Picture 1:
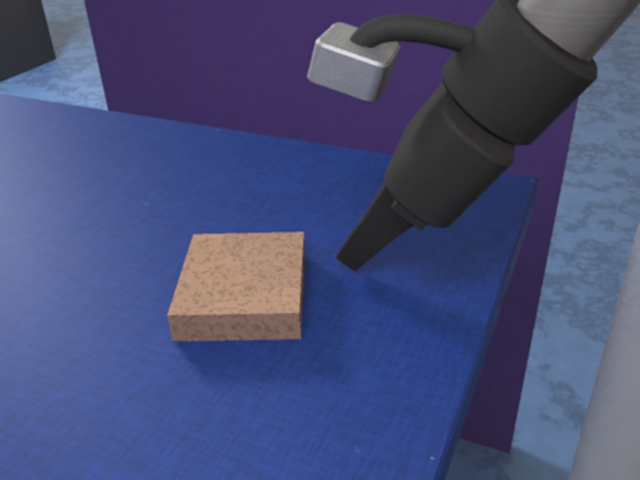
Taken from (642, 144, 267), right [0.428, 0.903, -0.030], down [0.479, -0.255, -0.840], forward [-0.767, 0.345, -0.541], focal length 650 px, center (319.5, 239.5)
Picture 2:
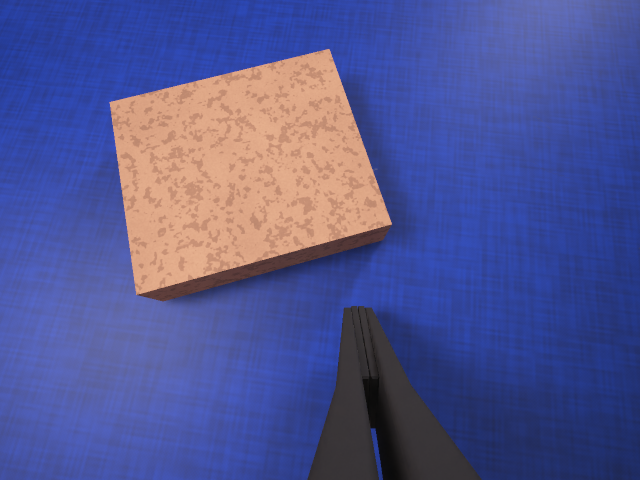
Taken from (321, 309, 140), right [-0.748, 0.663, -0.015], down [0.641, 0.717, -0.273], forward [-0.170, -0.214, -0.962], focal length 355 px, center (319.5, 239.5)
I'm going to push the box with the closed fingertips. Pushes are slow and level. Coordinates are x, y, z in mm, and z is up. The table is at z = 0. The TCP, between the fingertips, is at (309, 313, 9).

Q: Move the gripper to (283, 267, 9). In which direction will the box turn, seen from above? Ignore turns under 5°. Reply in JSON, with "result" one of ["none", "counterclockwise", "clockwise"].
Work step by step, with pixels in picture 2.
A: The push goes from (357, 326) to (325, 193).
In picture 2, it goes mostly up.
The center of mass is at (248, 172).
The push's line passes right of the center of mass.
Pushing up, right of the center of mass, turns it counterclockwise.
Answer: {"result": "counterclockwise"}

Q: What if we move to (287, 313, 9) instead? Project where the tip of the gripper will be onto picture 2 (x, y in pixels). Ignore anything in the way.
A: (401, 285)

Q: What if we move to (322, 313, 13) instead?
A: (331, 351)

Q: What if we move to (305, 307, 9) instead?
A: (355, 305)
